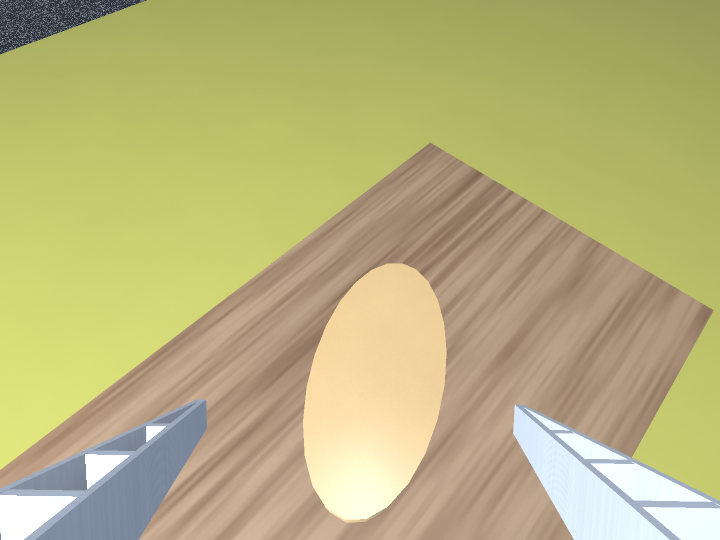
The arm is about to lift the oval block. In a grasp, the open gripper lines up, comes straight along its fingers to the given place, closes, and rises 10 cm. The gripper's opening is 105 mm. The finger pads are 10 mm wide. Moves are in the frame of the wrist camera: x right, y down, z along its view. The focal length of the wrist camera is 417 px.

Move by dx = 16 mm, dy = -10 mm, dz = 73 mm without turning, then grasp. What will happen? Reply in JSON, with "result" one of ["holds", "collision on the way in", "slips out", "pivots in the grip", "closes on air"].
{"result": "holds"}

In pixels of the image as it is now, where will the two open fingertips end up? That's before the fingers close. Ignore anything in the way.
[288, 345] and [492, 349]

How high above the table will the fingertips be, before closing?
16 mm
